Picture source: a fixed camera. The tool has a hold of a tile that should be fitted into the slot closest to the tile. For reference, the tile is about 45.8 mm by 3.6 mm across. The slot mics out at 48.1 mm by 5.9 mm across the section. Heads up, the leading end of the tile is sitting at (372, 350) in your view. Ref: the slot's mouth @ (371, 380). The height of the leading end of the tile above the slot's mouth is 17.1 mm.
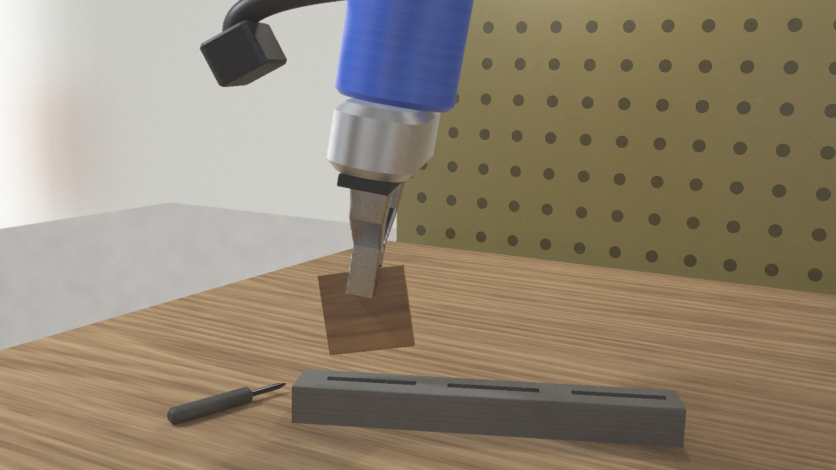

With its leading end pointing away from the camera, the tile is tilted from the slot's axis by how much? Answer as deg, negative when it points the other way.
-4
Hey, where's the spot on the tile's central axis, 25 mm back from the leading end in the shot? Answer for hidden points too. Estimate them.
(365, 303)
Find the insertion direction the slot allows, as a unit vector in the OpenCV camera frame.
[-0.02, 0.98, 0.17]
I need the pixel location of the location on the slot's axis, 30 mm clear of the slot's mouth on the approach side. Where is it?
(372, 326)
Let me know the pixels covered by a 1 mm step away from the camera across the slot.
0.6
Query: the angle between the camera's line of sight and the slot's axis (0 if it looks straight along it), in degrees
70 degrees
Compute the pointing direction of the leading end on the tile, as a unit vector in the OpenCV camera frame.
[0.14, 0.98, 0.10]
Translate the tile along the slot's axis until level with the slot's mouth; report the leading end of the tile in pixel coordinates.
(371, 380)
